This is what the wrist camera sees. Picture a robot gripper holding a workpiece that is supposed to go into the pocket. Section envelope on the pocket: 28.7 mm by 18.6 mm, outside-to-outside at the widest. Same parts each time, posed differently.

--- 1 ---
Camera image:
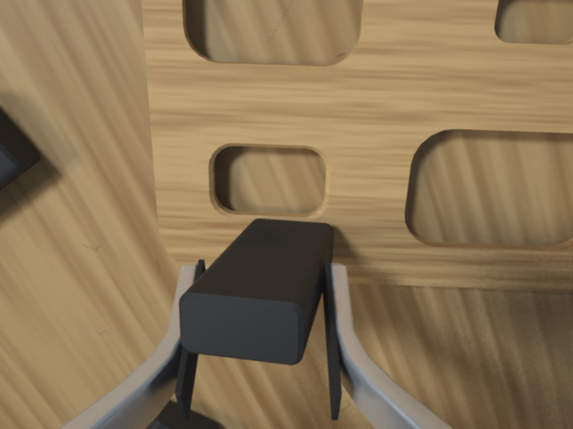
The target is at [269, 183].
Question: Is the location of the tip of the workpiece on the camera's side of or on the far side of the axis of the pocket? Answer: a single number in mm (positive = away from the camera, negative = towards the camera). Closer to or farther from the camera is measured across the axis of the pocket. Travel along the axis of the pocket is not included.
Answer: 14.2
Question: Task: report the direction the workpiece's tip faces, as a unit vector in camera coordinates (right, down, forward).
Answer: [0.19, -0.26, 0.95]

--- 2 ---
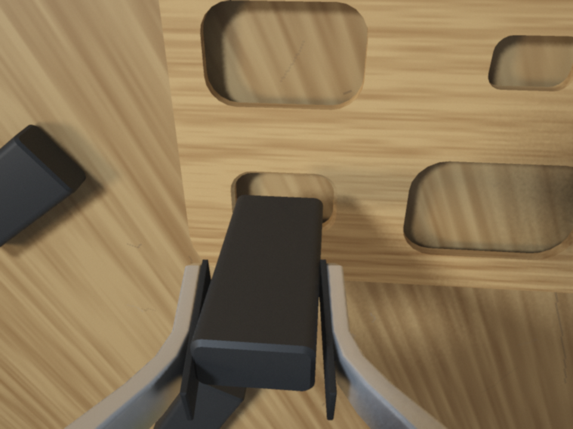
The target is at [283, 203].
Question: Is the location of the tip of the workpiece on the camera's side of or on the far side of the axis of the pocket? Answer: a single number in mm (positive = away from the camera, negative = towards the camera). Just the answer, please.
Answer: -7.1
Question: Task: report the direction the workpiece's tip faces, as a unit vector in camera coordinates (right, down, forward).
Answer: [0.09, -0.55, 0.83]

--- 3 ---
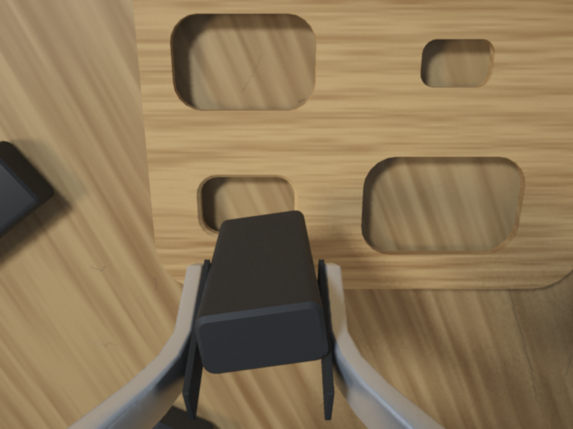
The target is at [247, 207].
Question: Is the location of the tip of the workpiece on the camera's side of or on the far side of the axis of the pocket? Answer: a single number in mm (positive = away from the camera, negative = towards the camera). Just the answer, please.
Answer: -1.4
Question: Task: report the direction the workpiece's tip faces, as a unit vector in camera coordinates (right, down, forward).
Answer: [-0.03, -0.33, 0.94]

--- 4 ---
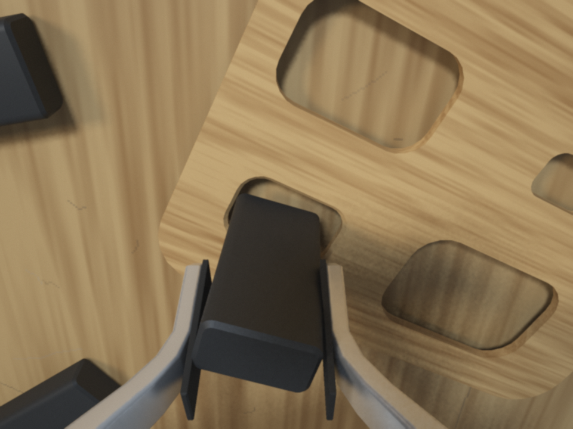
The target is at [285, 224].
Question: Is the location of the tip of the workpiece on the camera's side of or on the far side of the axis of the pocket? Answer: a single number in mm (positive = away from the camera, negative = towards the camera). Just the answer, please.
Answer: -1.5
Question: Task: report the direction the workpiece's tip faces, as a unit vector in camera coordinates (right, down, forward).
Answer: [0.04, -0.48, 0.88]

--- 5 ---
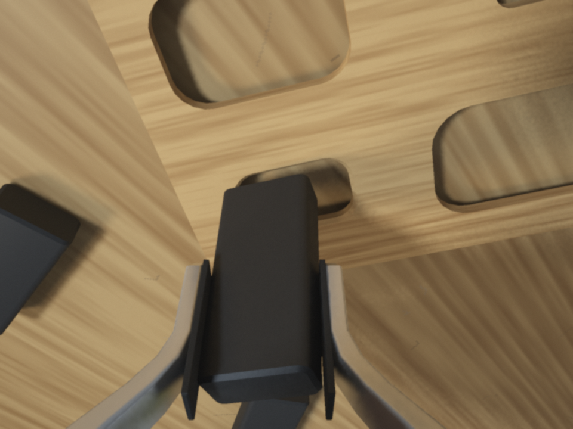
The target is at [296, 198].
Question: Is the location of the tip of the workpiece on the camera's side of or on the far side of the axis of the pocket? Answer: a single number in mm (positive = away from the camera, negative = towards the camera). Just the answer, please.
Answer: -3.8
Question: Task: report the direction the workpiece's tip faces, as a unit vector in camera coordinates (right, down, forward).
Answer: [0.02, -0.74, 0.67]

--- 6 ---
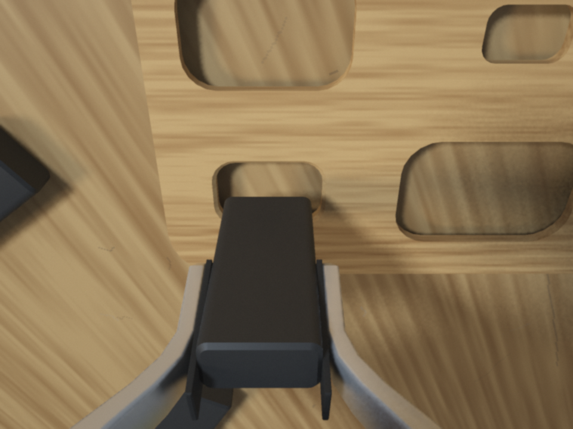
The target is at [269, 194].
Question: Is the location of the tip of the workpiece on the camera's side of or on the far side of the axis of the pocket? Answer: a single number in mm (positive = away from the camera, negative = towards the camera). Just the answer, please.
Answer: 0.0
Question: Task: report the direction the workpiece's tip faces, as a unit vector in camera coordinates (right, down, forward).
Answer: [0.00, -0.55, 0.84]

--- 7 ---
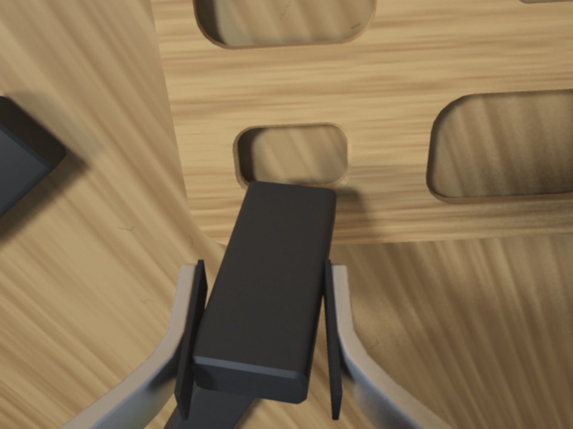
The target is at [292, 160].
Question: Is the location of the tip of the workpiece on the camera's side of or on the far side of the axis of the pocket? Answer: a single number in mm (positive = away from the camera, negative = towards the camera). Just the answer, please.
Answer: 5.6
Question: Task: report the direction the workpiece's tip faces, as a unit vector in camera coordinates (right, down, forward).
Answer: [0.18, -0.70, 0.70]

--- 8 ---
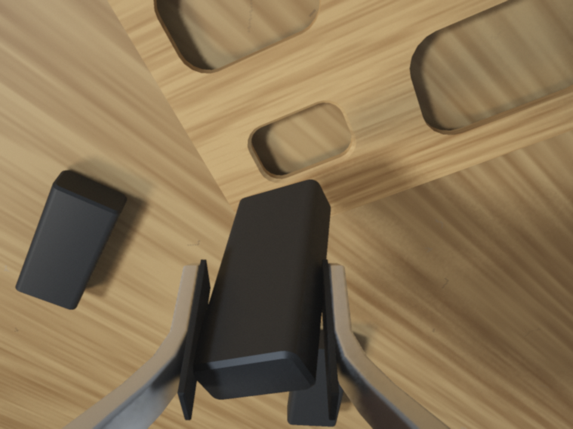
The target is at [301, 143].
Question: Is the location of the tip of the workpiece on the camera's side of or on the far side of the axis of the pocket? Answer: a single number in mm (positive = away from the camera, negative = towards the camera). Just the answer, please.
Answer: 2.6
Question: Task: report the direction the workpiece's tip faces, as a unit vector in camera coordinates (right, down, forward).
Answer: [0.12, -0.65, 0.75]
